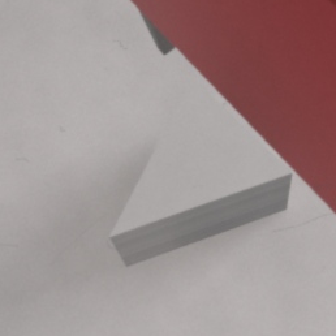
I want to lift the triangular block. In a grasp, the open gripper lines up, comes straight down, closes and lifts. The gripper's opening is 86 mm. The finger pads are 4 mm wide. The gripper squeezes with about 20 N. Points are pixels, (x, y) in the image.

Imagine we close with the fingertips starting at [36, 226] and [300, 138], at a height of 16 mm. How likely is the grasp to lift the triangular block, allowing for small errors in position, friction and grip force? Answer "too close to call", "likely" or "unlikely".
too close to call
